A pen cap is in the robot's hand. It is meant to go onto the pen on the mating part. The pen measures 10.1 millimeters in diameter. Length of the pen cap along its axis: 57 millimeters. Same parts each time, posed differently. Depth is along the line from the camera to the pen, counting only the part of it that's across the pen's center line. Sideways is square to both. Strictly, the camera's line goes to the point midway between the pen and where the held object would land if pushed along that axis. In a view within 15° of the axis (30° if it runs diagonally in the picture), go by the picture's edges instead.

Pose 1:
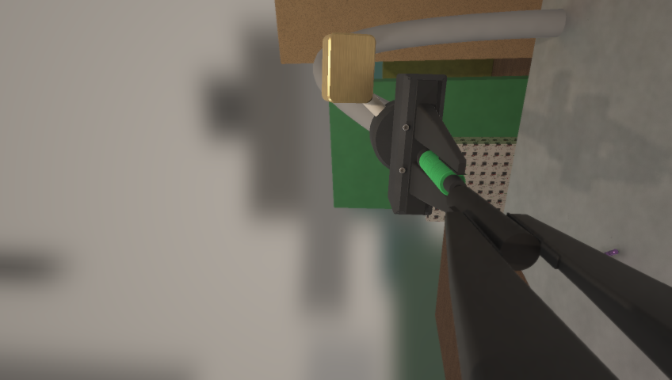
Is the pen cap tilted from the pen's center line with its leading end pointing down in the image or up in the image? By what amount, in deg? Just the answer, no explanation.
down, 1 deg
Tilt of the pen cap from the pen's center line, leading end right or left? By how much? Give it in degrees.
left, 2 deg
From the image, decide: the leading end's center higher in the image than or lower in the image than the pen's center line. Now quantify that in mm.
lower, 1 mm
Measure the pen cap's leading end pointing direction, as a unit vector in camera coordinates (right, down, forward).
[-0.02, -0.28, 0.96]

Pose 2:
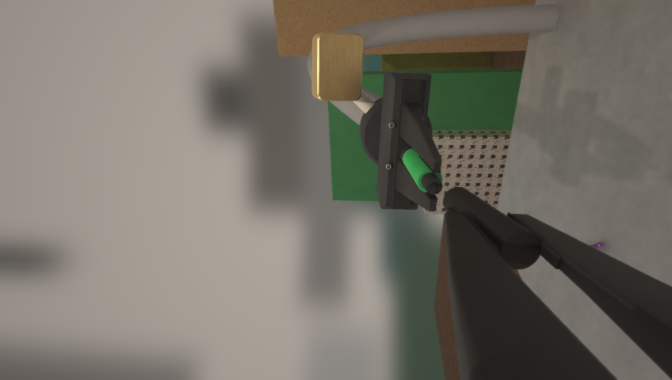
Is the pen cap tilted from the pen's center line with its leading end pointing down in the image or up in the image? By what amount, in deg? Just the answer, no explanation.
down, 3 deg
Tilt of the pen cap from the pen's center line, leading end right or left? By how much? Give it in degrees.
left, 5 deg
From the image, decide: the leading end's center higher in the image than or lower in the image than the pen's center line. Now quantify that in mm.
higher, 1 mm
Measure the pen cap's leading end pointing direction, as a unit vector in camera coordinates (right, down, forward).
[-0.06, -0.26, 0.96]

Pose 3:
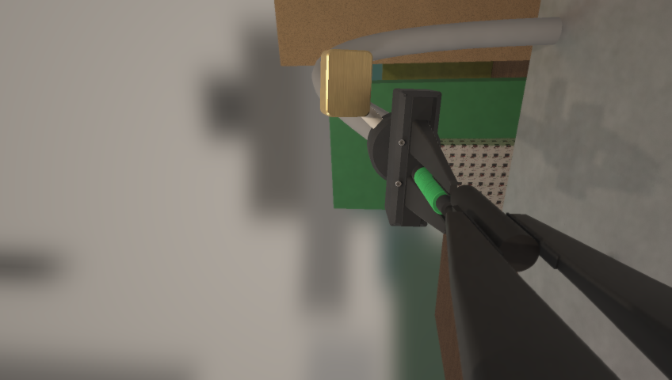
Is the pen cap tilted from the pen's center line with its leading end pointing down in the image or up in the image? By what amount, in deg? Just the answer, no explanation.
0 deg
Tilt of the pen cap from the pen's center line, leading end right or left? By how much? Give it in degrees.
0 deg
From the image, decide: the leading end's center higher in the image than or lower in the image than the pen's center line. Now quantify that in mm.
higher, 12 mm
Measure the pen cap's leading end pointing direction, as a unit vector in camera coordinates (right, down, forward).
[0.02, -0.30, 0.95]

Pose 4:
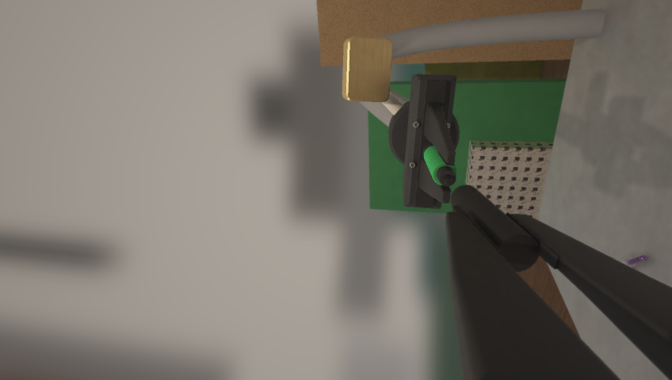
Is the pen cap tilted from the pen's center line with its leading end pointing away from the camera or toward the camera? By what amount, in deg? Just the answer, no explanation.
toward, 4 deg
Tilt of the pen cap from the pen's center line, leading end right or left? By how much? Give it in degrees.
left, 5 deg
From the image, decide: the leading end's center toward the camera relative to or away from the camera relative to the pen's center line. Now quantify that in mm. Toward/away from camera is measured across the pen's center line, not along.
away, 3 mm
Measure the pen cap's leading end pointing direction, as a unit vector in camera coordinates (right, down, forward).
[0.02, -0.30, 0.95]

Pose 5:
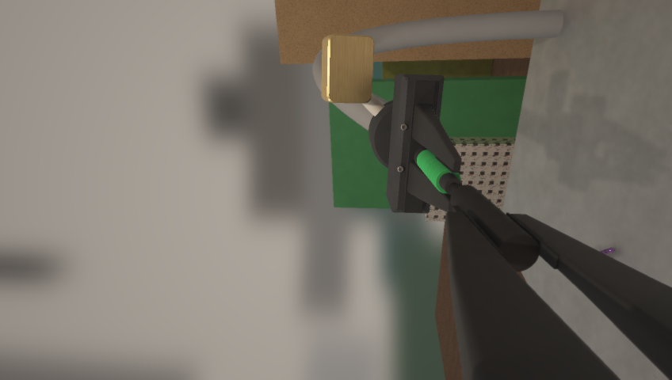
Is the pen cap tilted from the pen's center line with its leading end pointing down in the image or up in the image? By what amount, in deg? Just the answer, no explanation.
0 deg
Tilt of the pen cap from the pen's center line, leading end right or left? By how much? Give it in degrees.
0 deg
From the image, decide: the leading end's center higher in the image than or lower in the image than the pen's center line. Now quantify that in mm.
0 mm
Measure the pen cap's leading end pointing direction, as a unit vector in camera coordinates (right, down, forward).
[0.02, -0.30, 0.95]

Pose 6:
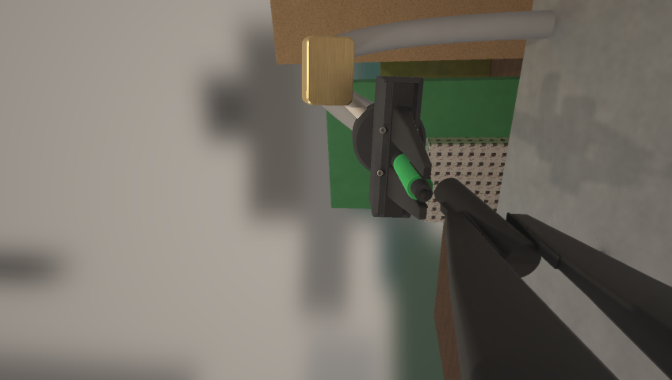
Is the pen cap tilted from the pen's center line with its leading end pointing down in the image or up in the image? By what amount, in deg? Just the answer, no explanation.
up, 7 deg
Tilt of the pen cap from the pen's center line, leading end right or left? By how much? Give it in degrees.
left, 11 deg
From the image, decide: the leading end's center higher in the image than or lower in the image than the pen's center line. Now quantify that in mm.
higher, 5 mm
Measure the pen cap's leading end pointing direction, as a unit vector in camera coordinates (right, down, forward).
[-0.17, -0.42, 0.89]

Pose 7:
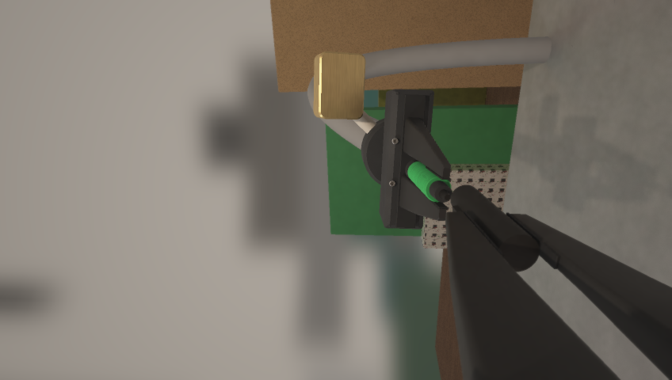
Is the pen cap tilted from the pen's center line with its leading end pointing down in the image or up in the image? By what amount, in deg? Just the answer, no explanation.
up, 4 deg
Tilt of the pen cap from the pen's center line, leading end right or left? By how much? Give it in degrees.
0 deg
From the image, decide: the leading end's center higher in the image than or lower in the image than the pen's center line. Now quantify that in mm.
higher, 1 mm
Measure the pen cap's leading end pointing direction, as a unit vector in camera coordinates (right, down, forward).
[0.02, -0.30, 0.95]

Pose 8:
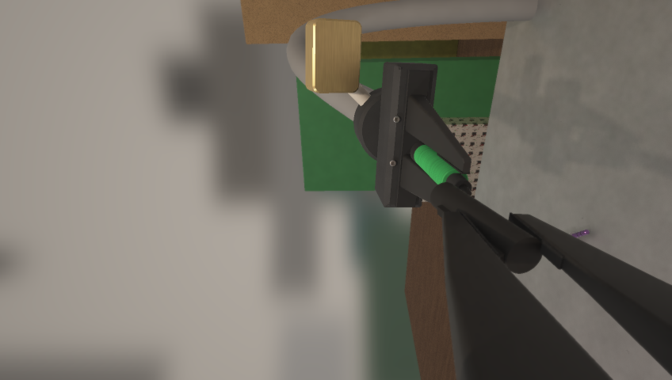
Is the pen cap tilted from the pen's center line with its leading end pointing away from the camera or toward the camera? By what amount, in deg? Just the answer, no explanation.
toward, 6 deg
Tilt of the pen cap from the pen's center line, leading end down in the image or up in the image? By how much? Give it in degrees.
down, 6 deg
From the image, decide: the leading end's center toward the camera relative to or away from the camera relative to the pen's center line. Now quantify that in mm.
toward, 9 mm
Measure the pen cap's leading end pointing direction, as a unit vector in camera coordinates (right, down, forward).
[-0.21, -0.34, 0.92]
